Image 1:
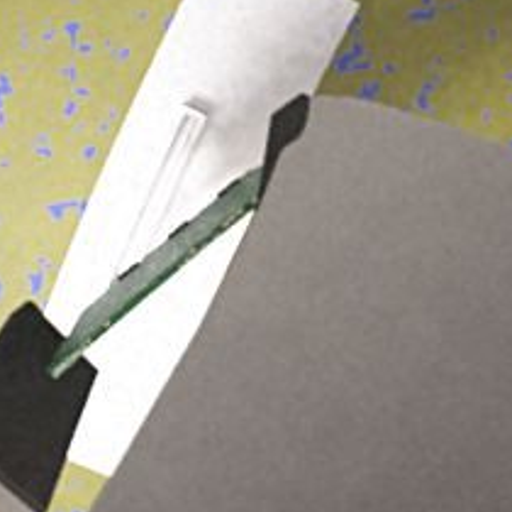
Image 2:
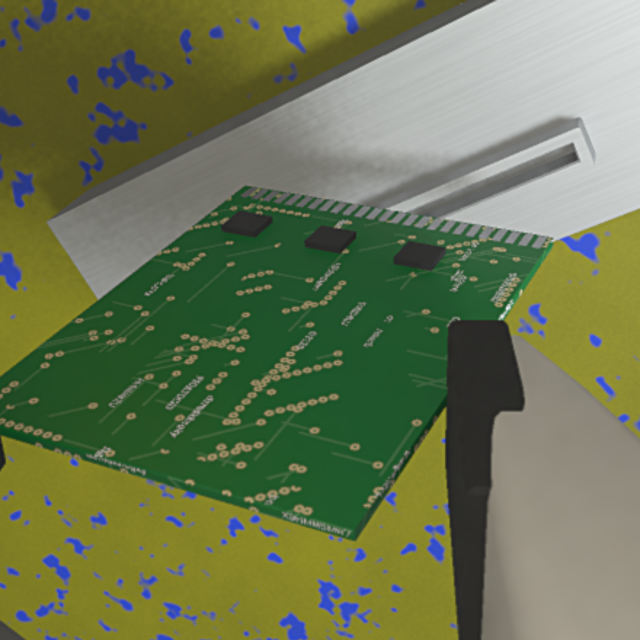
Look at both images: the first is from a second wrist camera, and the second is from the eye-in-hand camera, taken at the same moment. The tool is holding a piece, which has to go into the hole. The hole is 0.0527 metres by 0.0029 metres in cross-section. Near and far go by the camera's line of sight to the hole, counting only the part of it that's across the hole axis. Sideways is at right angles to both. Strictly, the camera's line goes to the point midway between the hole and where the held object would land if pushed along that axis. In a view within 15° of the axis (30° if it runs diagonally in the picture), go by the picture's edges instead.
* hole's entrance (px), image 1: (147, 210)
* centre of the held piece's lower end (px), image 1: (166, 242)
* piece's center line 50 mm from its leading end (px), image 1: (178, 255)
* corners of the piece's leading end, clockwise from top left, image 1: (82, 309), (246, 171), (250, 177), (86, 314)
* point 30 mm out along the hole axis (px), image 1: (132, 242)
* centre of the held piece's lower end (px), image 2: (391, 214)
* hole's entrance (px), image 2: (429, 213)
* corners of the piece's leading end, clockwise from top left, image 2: (248, 185), (549, 236), (549, 246), (250, 194)
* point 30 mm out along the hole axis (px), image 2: (396, 286)
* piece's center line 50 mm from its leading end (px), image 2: (212, 396)
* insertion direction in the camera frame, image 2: [0.18, -0.53, 0.83]
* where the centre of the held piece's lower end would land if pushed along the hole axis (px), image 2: (411, 174)
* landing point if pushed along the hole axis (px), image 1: (172, 222)

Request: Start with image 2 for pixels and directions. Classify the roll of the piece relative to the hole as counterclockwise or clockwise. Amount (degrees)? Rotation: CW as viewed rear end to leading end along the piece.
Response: clockwise, 26°

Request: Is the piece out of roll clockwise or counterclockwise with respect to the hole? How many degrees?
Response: clockwise, 26°

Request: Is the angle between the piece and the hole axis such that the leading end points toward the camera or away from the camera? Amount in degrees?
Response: toward, 11°

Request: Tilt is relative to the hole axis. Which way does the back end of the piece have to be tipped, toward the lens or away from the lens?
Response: Toward the lens

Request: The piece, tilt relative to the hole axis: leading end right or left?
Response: right

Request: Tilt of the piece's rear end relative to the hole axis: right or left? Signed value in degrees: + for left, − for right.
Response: 10

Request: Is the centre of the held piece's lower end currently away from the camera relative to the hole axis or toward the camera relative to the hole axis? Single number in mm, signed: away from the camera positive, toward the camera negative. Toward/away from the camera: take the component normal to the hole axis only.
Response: -5
